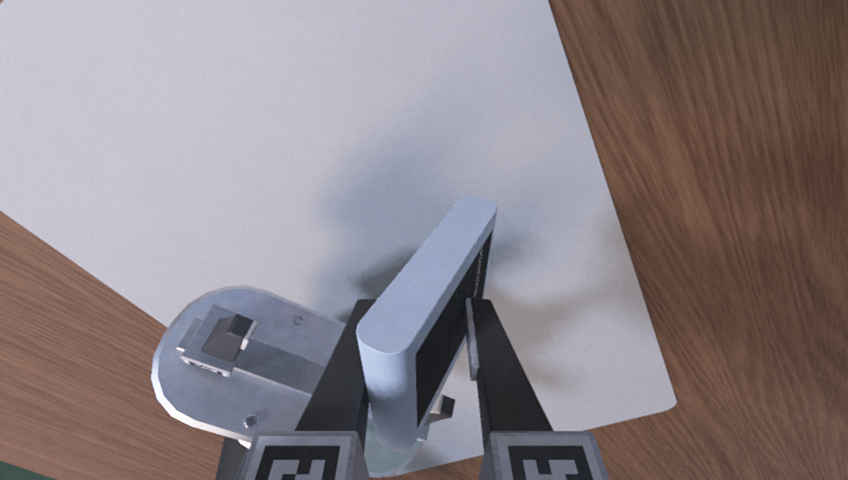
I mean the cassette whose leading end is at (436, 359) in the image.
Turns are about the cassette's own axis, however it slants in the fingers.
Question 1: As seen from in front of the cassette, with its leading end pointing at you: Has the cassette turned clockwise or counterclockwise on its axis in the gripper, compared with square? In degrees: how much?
Counterclockwise, 28°

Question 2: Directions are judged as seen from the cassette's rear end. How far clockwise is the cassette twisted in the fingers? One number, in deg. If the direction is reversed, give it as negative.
28

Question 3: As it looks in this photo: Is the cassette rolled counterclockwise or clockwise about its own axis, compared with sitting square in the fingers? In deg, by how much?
Clockwise, 28°

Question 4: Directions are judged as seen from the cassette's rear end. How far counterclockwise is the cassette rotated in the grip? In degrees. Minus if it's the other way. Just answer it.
-28
